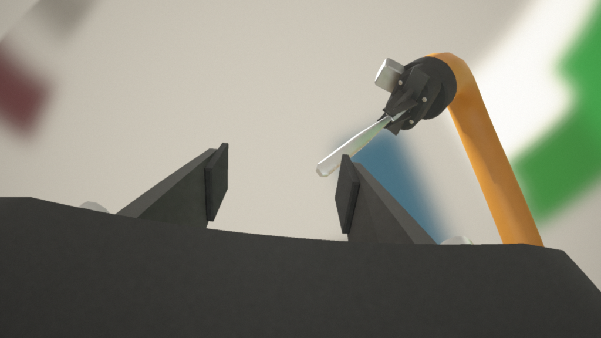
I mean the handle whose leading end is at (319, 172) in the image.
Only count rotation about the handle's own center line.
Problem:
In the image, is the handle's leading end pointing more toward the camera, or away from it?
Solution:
Toward
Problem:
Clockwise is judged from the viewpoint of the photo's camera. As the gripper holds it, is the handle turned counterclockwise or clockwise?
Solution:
Clockwise
